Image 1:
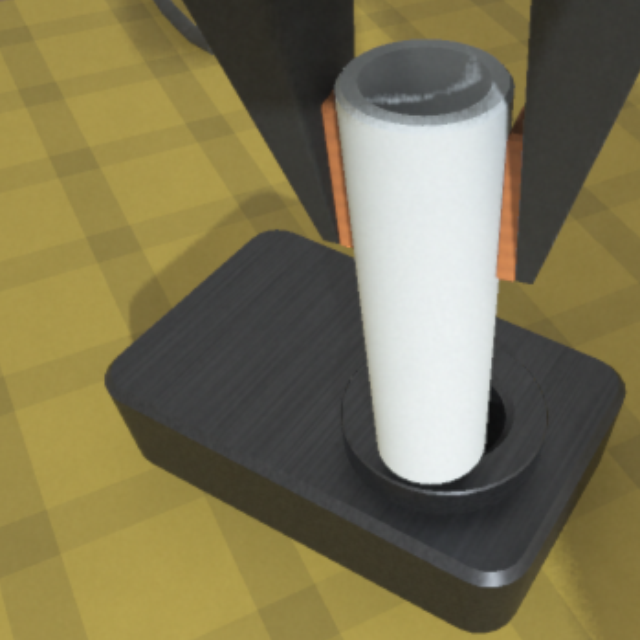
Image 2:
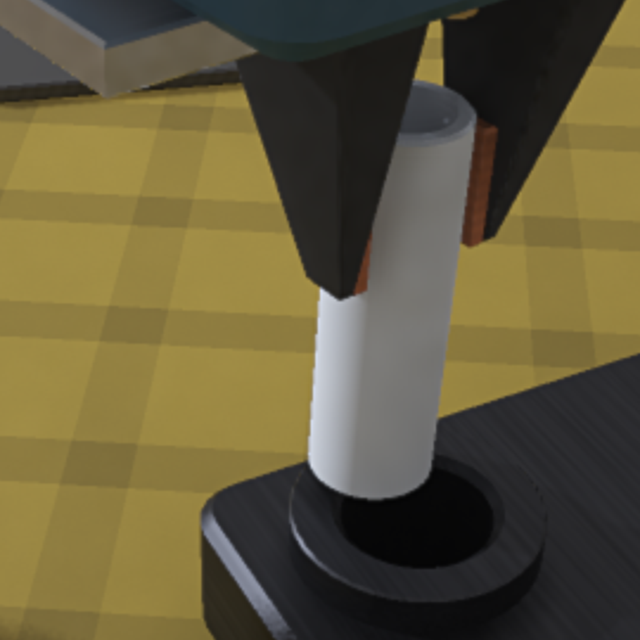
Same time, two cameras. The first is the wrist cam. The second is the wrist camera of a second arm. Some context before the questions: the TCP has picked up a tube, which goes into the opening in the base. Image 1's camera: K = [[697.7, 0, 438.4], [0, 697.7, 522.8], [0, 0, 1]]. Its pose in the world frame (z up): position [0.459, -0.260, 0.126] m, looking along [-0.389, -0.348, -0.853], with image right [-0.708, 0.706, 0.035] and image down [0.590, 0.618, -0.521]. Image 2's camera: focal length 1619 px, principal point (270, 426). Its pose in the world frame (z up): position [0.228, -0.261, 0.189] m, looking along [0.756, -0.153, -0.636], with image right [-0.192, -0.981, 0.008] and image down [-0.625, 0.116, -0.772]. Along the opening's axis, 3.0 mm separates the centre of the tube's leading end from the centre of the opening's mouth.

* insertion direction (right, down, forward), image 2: [-0.01, 0.77, 0.64]
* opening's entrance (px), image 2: (417, 507)
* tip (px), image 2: (369, 458)
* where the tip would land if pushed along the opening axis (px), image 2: (369, 473)
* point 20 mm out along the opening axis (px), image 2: (427, 401)
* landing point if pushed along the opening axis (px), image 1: (430, 450)
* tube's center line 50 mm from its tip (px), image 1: (426, 152)
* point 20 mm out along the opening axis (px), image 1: (450, 323)
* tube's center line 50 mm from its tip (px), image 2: (399, 160)
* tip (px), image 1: (431, 439)
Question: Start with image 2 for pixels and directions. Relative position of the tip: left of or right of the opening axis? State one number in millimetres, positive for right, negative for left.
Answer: -7.5
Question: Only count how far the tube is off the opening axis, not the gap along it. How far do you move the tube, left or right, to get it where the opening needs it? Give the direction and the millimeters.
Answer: 7.5 mm right
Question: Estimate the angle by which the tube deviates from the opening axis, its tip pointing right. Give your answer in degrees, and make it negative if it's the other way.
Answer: -2
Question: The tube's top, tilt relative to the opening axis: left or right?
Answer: right
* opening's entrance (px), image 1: (444, 407)
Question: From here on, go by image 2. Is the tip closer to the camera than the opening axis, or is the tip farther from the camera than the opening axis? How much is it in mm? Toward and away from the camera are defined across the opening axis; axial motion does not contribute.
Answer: farther, 6.8 mm
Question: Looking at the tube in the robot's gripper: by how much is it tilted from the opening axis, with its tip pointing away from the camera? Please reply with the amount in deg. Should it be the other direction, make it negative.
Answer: -2
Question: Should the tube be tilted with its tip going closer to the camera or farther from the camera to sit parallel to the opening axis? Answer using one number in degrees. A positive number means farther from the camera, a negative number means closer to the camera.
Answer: 2
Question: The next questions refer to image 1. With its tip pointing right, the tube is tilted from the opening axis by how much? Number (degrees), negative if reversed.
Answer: 2
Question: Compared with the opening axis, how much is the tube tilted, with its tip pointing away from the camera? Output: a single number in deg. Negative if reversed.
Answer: -1
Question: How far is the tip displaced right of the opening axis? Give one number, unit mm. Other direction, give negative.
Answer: -2.1
